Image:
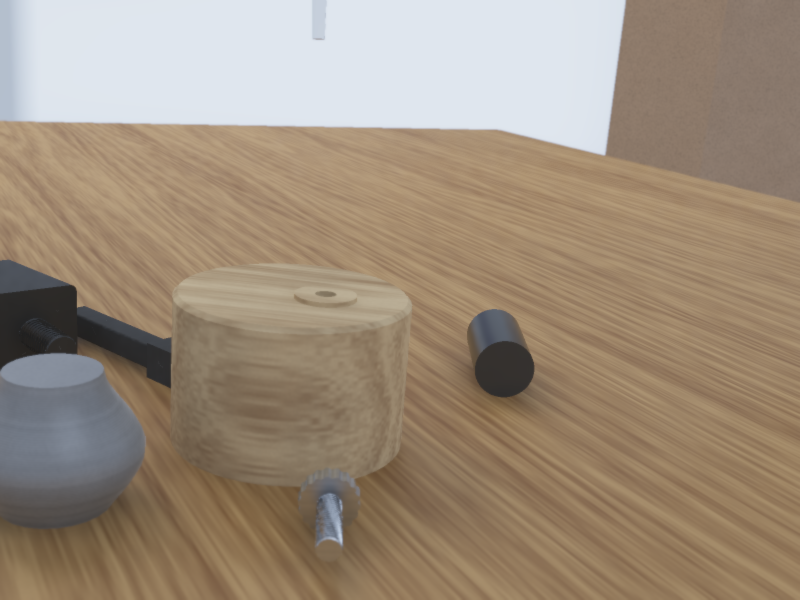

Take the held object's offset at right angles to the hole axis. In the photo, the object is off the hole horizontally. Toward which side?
The left side
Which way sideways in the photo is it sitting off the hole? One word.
left
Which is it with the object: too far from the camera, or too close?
Too close to the camera, 7.8 mm.
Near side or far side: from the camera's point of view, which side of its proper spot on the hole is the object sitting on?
Near side
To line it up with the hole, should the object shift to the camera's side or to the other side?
the other side
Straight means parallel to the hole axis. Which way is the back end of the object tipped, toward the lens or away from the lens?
Away from the lens
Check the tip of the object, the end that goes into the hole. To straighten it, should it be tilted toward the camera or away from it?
Away from it
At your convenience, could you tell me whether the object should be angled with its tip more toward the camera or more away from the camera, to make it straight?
Away
